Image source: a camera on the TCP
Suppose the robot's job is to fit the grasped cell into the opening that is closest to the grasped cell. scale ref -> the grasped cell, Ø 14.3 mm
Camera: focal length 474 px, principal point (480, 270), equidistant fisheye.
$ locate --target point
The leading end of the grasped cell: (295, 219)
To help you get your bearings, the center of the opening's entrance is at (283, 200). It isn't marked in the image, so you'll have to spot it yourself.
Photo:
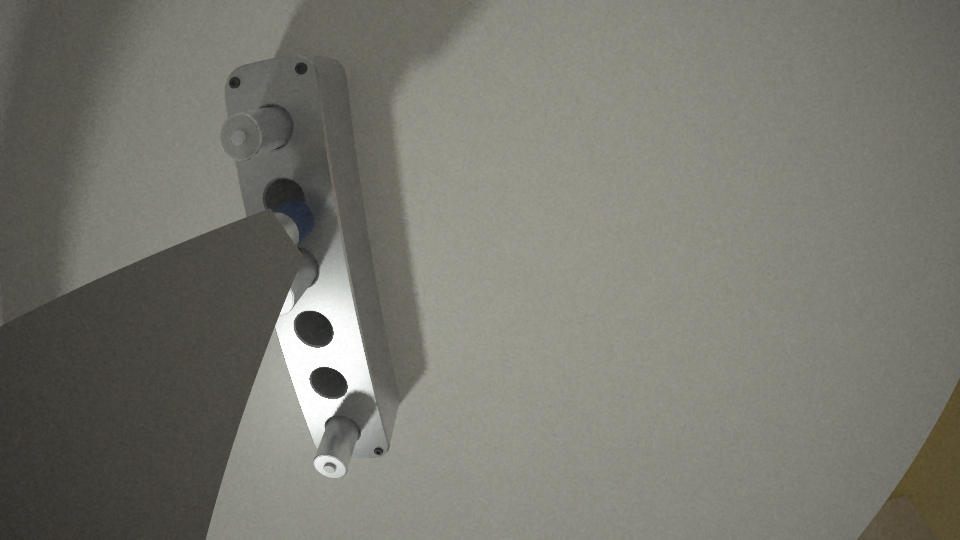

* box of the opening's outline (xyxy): [264, 178, 304, 221]
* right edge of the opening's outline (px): (303, 199)
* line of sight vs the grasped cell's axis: 27°
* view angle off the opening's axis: 27°
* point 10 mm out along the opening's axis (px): (272, 208)
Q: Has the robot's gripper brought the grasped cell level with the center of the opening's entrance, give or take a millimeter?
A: yes
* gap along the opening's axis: 0.2 mm
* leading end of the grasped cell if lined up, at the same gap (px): (283, 200)
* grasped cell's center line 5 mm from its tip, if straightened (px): (290, 224)
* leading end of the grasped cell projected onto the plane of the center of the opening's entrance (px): (295, 219)
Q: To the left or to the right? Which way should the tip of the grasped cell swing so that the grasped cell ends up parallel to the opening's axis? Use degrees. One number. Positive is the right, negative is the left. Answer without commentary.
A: 0
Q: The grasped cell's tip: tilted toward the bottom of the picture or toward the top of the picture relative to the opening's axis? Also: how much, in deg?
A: 0°
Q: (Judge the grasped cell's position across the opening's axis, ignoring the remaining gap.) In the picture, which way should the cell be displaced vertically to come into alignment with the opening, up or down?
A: Up
